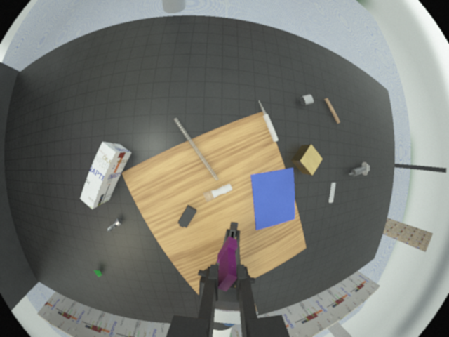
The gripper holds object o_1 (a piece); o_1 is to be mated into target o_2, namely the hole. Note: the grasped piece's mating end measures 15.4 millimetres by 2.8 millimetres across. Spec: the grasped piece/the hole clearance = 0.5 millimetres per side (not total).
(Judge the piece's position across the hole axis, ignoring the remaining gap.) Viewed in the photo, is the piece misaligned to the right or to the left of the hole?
Left
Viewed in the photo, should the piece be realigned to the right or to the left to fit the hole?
Right
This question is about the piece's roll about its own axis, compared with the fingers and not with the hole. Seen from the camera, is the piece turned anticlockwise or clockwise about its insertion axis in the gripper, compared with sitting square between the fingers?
Clockwise
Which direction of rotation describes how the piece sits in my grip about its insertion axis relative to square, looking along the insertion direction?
Clockwise
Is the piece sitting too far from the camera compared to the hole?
No
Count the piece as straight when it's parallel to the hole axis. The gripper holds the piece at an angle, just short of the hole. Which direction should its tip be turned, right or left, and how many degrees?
Right, 6 degrees
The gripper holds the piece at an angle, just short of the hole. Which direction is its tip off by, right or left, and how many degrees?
Left, 6 degrees
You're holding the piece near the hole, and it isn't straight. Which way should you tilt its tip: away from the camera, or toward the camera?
toward
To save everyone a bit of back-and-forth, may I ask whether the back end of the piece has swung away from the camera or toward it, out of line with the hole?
Toward
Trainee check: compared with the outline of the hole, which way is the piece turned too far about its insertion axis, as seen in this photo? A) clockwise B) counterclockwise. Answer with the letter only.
A
